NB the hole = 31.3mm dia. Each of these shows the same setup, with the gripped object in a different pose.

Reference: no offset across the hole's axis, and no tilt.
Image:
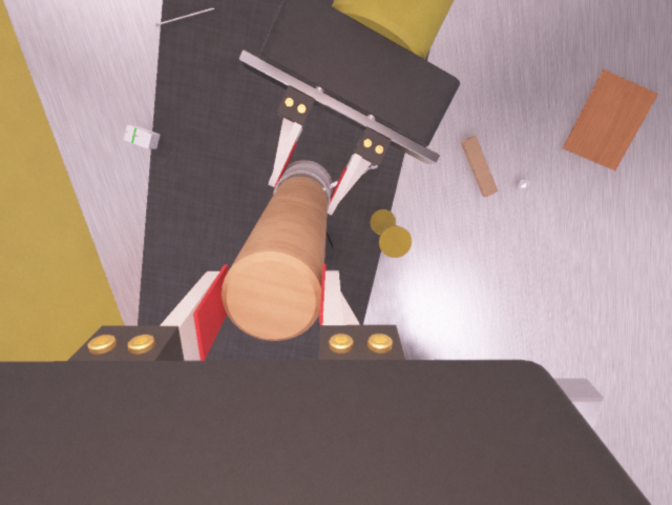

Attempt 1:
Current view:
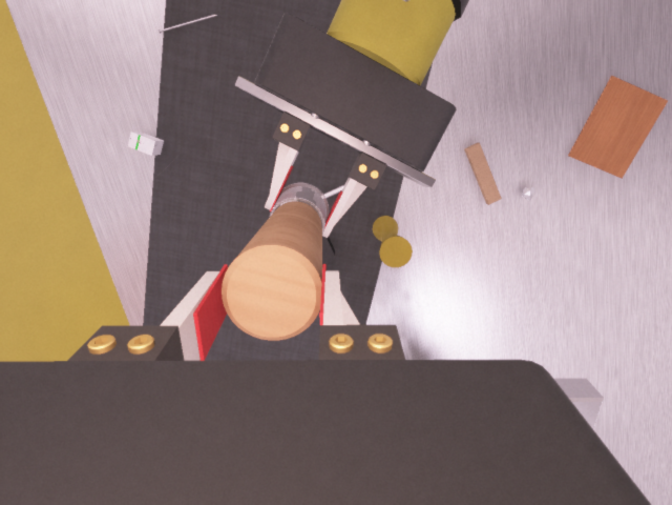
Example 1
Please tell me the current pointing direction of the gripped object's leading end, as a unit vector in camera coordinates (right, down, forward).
[-0.04, -0.24, 0.97]

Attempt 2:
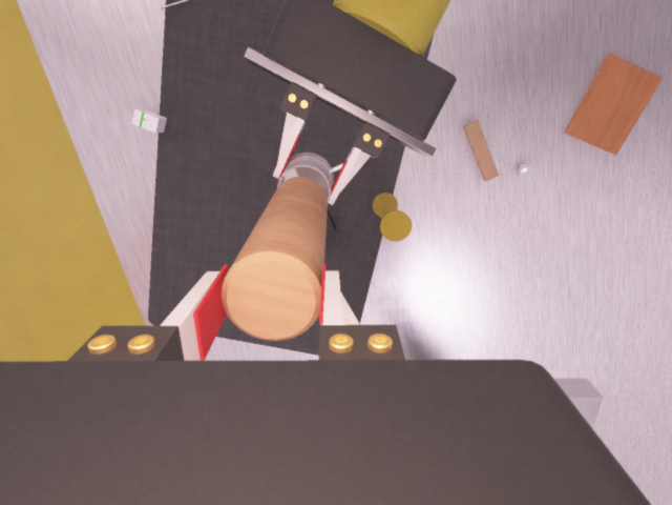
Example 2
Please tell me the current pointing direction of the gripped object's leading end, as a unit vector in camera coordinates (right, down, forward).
[-0.01, -0.37, 0.93]

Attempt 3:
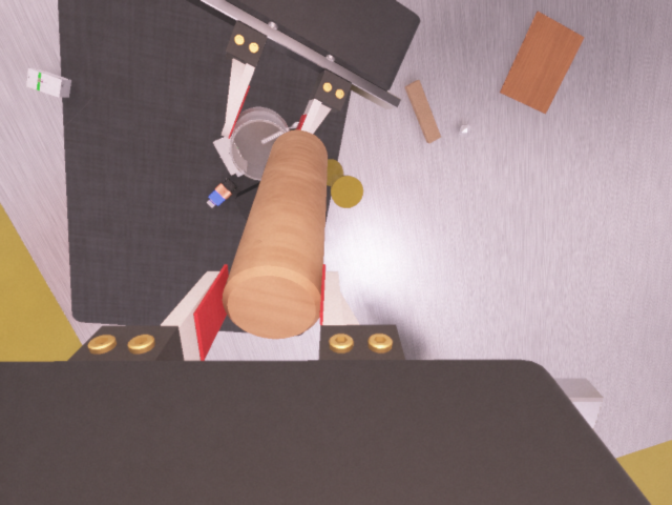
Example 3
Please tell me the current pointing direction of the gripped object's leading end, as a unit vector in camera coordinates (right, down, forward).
[0.00, -0.59, 0.81]

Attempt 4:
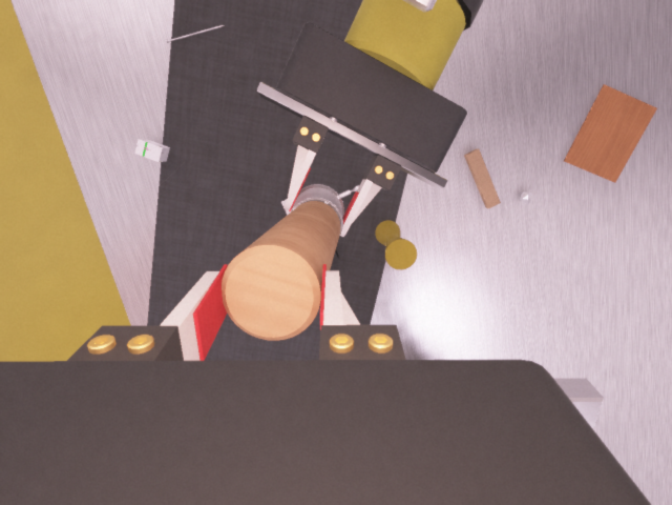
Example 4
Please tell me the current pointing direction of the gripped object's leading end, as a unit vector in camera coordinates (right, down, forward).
[0.07, -0.24, 0.97]

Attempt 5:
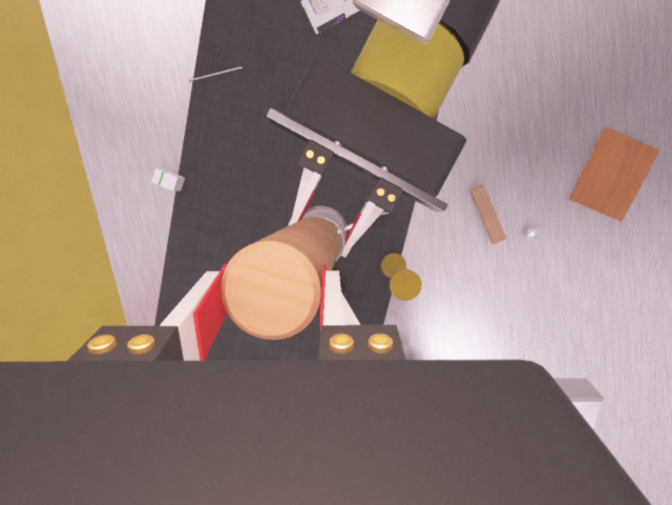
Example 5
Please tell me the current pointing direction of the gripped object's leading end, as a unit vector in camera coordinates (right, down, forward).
[0.06, -0.16, 0.99]

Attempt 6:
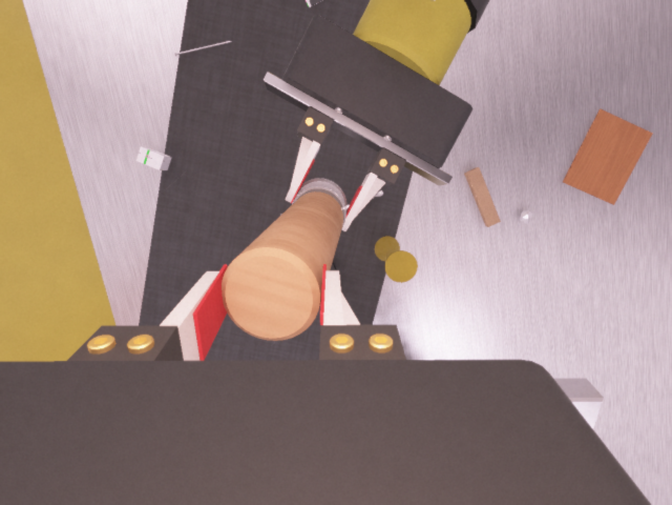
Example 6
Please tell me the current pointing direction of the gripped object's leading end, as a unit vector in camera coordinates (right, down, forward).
[0.08, -0.29, 0.95]

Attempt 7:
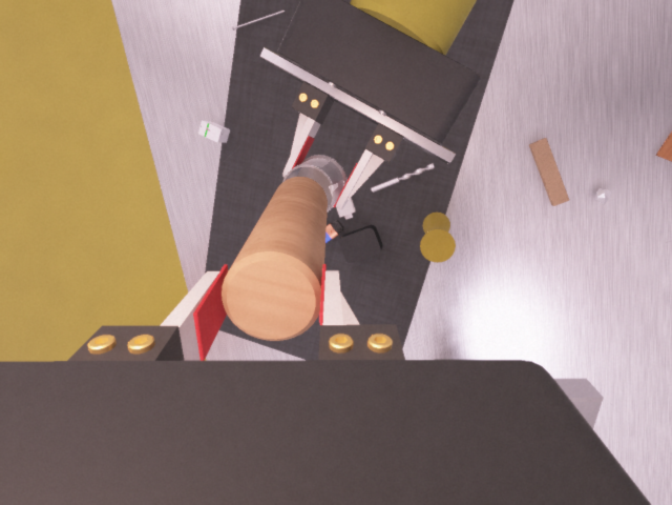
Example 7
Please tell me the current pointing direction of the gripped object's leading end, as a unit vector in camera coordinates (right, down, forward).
[-0.01, -0.37, 0.93]
